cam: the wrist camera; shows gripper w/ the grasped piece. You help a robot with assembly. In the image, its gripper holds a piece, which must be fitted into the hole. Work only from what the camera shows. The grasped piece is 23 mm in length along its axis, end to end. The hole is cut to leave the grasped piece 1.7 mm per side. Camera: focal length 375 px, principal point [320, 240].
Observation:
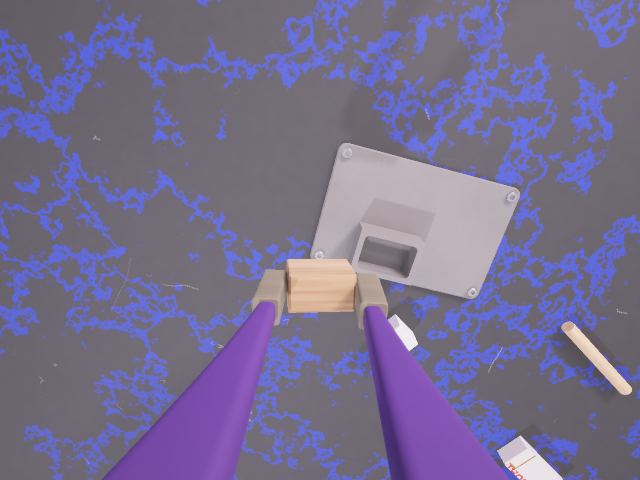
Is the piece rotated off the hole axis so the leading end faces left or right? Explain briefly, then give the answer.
Leading end at [316, 275]
20 mm back along its center line: [321, 291]
If it were straight, that would be at [316, 294]
The difference has a component of 5.9 px right
At about 2.41 px/mm, that's 5.9 / 2.41 = 2.4 mm
Its back end leans asin(2.4 / 20) = 7° that way, so its leading end points left
=> left
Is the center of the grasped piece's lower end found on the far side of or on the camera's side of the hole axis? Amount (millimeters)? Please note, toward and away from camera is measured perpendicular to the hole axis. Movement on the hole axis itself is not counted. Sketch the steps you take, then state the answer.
Leading end at [316, 275], hole at [387, 257]
Gap along the axis ≈ 39.7 mm
Pushed straight in, it lands at [316, 247]
Its miss has a component of 27.9 px towards the camera
Scale that way ≈ 1.65 px/mm
Offset = 27.9 / 1.65 = 16.9 mm
=> camera's side, 16.9 mm
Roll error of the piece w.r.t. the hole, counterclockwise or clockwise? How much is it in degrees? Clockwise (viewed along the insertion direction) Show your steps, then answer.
Across its leading end, its midline runs from [288, 275] to [343, 275]
Matched to the hole, that would run from [289, 270] to [342, 280]
So it's rolled about 12° counterclockwise
=> counterclockwise, 12°
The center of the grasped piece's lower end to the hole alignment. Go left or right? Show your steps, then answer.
Leading end at [316, 275], hole at [387, 257]
Gap along the axis ≈ 39.7 mm
Pushed straight in, it lands at [316, 247]
Its miss has a component of 65.7 px left
Scale that way ≈ 1.76 px/mm
Offset = 65.7 / 1.76 = 37.3 mm
=> right
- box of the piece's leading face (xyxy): [288, 260, 344, 290]
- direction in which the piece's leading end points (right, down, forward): [-0.12, -0.25, 0.96]
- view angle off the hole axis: 23°
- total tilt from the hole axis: 7°
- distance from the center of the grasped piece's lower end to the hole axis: 40.9 mm
